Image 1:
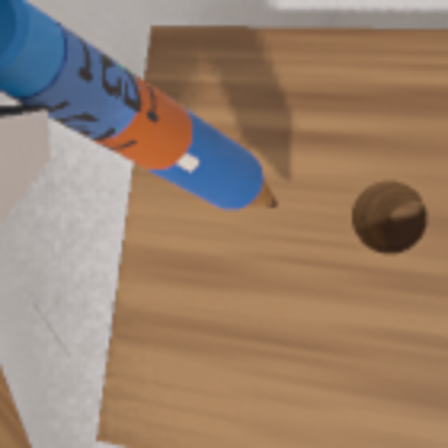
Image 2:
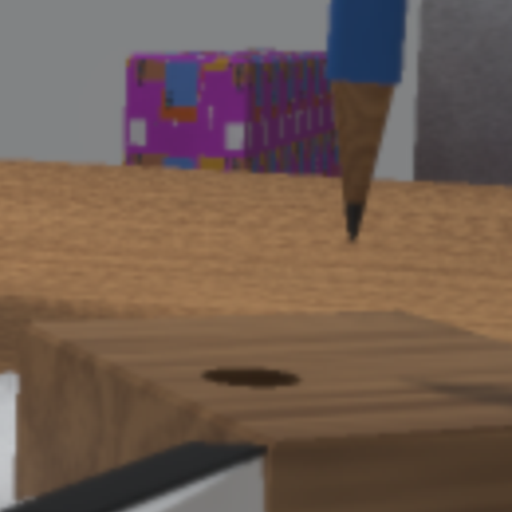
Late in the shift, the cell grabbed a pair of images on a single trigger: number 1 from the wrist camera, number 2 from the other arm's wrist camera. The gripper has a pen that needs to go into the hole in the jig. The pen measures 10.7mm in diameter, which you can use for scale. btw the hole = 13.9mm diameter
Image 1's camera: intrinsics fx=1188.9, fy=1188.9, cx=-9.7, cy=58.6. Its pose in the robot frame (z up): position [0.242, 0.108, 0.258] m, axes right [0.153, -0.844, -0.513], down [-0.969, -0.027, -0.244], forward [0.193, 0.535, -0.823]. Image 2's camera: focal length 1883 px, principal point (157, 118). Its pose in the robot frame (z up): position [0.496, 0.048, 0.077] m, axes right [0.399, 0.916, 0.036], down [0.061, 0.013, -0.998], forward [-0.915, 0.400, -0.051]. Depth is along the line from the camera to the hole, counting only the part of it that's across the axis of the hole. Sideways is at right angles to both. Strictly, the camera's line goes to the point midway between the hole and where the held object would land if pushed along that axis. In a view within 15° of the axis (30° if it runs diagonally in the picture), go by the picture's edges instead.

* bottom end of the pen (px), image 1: (275, 204)
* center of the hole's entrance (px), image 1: (389, 217)
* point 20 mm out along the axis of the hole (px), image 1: (361, 201)
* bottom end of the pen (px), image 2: (352, 241)
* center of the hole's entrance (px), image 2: (251, 377)
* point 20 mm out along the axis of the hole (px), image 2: (257, 232)
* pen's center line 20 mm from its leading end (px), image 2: (361, 100)
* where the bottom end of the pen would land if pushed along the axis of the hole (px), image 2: (347, 370)
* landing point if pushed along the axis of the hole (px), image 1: (305, 217)
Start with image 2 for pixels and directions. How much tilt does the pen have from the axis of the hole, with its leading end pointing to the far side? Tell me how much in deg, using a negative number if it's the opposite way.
+2
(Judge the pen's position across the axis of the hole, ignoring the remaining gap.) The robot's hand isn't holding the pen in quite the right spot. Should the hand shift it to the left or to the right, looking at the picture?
It should shift it to the left.
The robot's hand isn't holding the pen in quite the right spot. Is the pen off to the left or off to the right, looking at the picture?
It's off to the right.
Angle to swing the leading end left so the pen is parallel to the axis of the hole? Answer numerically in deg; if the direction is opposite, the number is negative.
-1
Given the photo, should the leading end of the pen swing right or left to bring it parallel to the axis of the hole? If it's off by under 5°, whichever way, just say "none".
none
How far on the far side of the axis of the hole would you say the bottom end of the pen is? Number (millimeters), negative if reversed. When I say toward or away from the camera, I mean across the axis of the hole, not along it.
+9.0
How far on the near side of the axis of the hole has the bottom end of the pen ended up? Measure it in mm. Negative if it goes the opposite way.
-9.0
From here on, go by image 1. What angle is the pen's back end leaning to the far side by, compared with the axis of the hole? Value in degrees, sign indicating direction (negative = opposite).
+1
